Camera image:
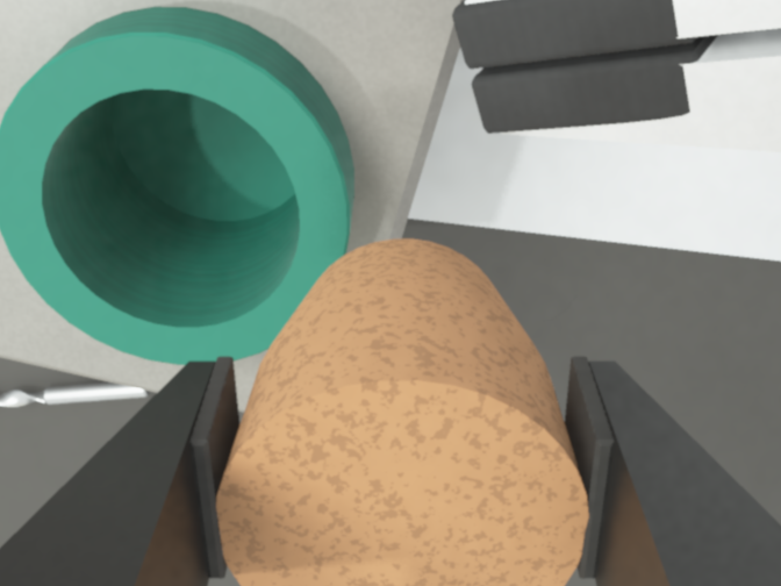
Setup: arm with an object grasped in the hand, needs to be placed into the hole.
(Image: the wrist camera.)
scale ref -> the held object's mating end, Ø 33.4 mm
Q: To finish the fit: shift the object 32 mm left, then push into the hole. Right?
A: Yes. It's already straight, so go ahead.
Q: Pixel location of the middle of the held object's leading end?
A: (403, 329)
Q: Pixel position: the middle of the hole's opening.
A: (171, 217)
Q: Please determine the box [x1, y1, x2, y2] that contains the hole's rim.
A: [41, 90, 299, 326]
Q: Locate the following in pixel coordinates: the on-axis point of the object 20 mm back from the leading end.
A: (402, 426)
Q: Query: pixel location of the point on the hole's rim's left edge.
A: (41, 185)
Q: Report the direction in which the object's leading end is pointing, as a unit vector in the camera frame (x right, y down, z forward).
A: [0.01, -0.58, 0.81]
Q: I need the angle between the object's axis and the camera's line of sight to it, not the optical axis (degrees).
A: 32
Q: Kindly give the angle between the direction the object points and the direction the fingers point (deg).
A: 5
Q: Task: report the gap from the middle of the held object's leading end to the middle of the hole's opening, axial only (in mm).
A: 15
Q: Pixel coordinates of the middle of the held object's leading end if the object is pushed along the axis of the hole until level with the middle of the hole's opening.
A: (404, 273)
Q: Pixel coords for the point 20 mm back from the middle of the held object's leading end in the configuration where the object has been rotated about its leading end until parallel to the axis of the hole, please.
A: (403, 422)
